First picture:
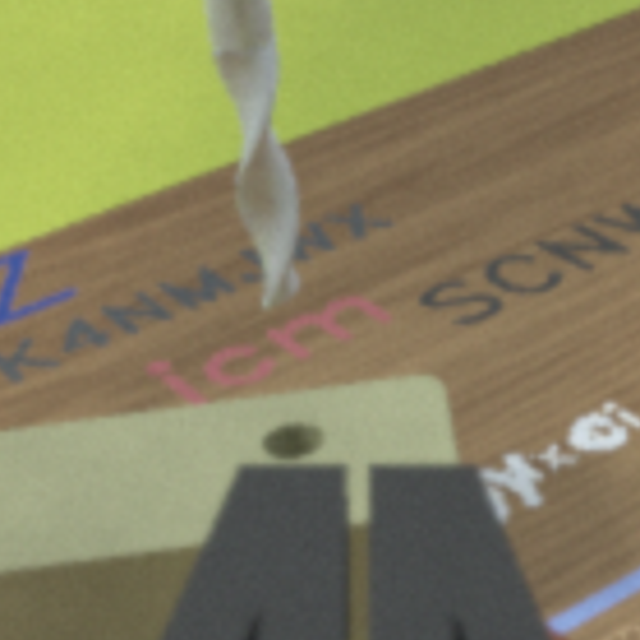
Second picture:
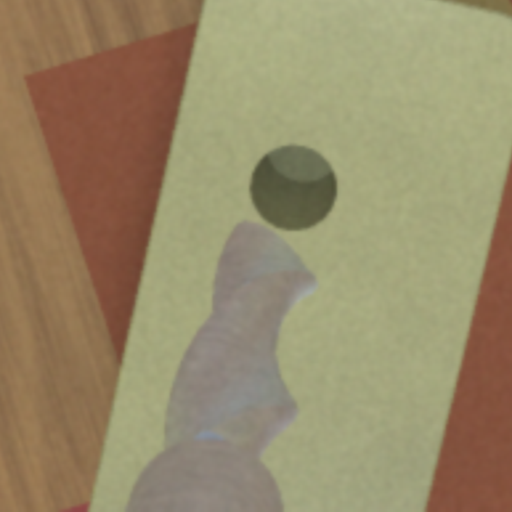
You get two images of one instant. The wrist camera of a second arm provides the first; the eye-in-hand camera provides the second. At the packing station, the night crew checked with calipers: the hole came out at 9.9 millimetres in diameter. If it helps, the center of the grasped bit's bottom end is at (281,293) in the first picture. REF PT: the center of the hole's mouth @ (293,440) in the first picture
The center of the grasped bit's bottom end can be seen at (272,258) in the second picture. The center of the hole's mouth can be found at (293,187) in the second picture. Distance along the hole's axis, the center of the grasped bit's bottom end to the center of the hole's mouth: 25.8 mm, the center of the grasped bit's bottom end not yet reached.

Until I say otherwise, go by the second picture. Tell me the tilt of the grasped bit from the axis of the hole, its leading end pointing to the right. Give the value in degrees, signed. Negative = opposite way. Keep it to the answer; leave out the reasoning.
0
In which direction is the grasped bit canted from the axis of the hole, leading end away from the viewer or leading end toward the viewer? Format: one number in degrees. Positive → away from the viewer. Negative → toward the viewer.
0
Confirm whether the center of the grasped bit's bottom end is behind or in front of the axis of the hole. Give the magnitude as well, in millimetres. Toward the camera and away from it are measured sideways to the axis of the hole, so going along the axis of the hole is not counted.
In front, 1.6 mm
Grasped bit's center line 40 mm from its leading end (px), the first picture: (243,43)
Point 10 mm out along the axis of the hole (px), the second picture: (286,217)
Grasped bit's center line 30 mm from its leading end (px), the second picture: (229,422)
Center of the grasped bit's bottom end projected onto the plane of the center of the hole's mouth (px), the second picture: (294,173)
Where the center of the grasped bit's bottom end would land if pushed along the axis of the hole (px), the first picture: (303,438)
